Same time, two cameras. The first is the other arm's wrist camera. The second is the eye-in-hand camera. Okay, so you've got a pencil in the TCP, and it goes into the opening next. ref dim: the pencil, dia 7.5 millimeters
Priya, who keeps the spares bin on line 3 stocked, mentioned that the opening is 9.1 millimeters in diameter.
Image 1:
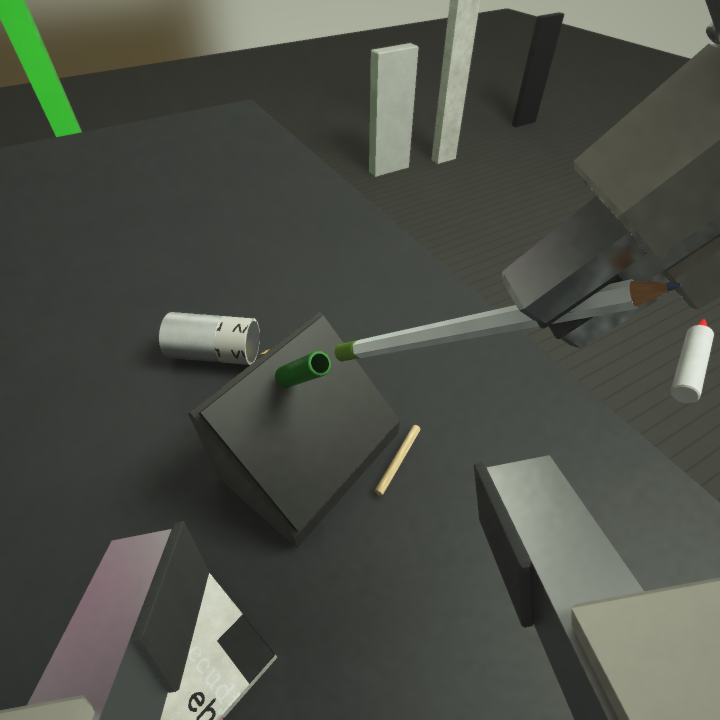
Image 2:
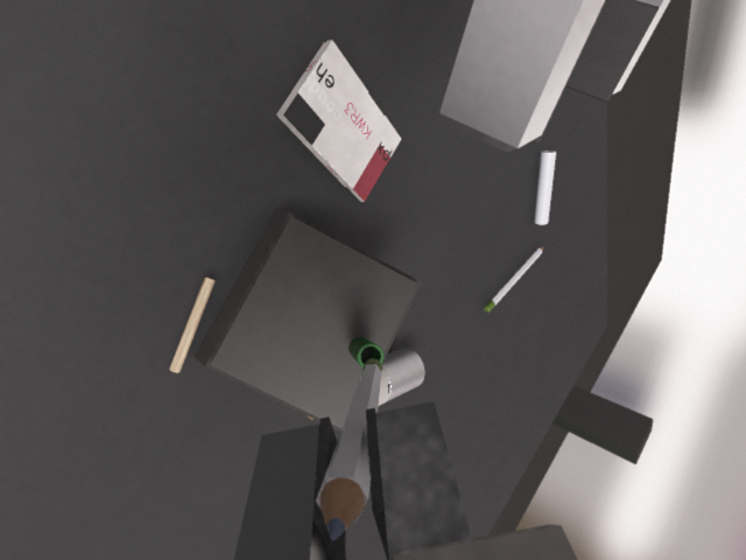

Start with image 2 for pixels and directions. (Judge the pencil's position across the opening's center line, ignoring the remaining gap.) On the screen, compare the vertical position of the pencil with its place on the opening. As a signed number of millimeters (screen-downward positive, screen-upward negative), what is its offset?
+3 mm
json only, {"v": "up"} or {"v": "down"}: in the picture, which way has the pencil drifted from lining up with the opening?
{"v": "down"}
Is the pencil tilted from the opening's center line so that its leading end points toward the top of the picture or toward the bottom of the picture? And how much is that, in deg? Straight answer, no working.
Up, 2 degrees
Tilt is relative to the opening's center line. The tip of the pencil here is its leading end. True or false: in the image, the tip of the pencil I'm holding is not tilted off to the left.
True
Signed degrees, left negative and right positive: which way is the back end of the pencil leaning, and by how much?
-11°
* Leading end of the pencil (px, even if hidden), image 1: (339, 353)
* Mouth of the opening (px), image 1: (320, 363)
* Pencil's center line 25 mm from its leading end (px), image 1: (380, 344)
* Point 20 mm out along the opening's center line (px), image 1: (341, 354)
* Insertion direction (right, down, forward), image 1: [-0.51, 0.20, 0.84]
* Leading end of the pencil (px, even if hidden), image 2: (373, 367)
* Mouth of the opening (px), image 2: (370, 356)
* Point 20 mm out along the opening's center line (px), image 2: (378, 362)
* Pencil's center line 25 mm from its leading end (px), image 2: (370, 379)
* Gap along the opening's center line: 15 mm
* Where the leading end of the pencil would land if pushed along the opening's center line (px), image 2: (368, 363)
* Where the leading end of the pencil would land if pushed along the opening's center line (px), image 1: (324, 359)
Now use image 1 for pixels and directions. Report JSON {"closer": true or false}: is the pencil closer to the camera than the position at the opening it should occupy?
{"closer": false}
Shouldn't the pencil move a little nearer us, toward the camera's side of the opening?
Yes
